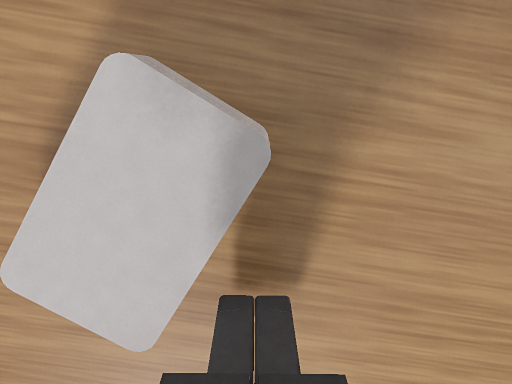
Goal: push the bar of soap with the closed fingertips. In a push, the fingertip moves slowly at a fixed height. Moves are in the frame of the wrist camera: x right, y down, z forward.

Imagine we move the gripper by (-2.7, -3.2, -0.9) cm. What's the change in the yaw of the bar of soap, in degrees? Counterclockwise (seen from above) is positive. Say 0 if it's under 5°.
0
